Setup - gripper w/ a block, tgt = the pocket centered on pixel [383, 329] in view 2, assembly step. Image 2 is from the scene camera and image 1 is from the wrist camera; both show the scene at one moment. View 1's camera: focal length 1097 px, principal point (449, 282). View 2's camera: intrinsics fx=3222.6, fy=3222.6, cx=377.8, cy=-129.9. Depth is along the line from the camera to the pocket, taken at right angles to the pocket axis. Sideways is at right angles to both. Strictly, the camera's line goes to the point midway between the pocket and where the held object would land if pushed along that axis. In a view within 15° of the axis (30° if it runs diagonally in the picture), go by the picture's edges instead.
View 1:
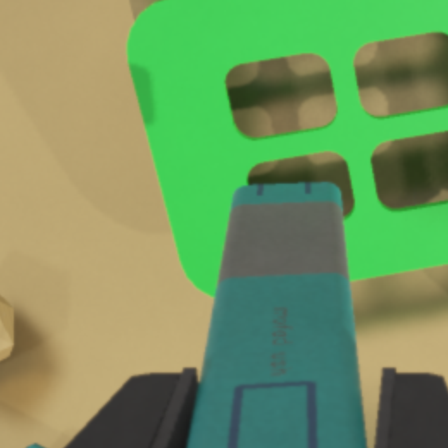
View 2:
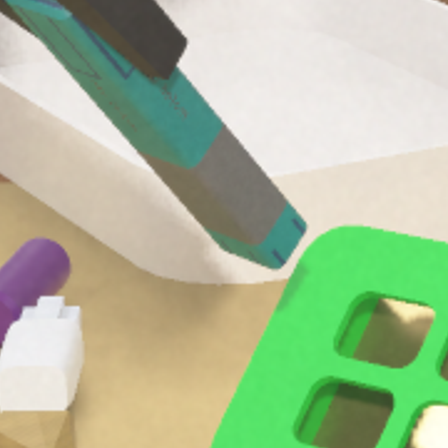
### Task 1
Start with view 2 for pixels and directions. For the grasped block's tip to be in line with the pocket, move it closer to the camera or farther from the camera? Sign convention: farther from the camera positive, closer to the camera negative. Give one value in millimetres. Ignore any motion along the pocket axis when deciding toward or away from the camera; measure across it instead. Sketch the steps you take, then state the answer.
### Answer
View 2: leading end at (266, 238), pocket at (383, 329)
View 1: leading end at (288, 216), pocket at (281, 97)
Let g be the gap along the axis, d the offset away from view 2's camera, and s the offset to the right in view 2
s ≈ -5.3 mm
In view 2 it looks 23.8 mm out along the axis: 0.63 g + 0.78 d + 0.01 s = 23.8
In view 1 it looks 2.0 mm across the axis (right is positive): -0.96 d + 0.27 s = 2.0
Solving: g = 42.3 mm, d = -3.6 mm
Answer: 3.6

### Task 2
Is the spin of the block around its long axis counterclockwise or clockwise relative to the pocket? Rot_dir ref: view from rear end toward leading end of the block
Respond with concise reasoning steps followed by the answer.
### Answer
Across its leading end, its midline runs from (253, 258) to (278, 218)
Matched to the pocket, that would run from (255, 259) to (275, 218)
So it's rolled about 8° clockwise
Answer: Clockwise
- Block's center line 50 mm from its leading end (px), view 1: (282, 395)
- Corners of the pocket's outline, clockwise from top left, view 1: (219, 67), (326, 49), (341, 126), (237, 143)
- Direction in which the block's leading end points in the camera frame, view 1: [-0.12, -0.39, 0.91]
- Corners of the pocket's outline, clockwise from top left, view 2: (357, 288), (440, 305), (410, 372), (326, 353)
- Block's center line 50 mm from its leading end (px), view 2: (126, 73)
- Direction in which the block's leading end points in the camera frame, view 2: [0.41, 0.59, 0.70]
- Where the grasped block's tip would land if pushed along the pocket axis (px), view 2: (370, 361)
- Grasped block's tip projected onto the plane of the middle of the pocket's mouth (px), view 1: (290, 133)
